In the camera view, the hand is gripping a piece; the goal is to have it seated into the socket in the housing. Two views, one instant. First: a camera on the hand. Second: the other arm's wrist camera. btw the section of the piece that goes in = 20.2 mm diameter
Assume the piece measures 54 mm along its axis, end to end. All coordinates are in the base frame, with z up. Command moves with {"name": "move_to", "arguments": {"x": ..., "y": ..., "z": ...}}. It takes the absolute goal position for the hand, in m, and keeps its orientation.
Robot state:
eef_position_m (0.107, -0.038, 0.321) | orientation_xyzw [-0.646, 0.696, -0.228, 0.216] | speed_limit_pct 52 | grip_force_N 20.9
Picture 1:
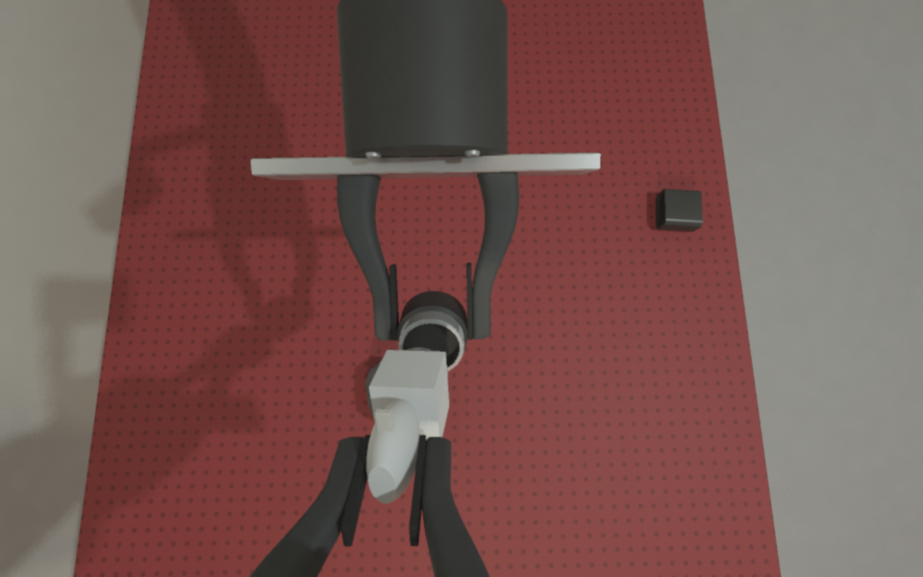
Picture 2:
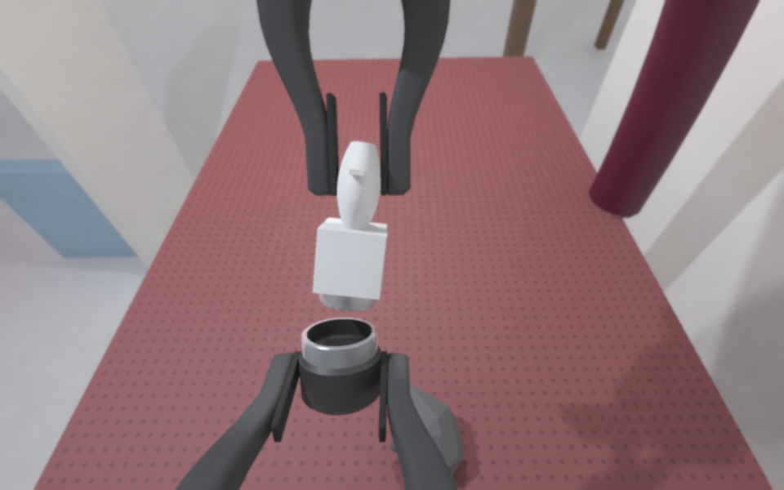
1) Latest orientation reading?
[-0.646, 0.696, -0.228, 0.216]
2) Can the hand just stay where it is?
{"name": "move_to", "arguments": {"x": 0.107, "y": -0.038, "z": 0.321}}
